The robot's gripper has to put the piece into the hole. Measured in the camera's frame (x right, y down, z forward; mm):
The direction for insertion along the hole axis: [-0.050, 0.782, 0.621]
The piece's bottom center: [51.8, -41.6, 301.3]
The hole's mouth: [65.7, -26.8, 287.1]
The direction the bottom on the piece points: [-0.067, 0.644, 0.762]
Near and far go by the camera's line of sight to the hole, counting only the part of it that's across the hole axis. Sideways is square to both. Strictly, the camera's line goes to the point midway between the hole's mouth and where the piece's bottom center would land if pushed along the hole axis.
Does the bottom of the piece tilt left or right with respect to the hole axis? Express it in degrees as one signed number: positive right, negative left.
-4

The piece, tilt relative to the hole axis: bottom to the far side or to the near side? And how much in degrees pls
Far side, 11°

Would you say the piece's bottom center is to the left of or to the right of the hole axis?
Left

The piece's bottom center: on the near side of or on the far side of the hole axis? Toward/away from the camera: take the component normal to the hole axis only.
Far side
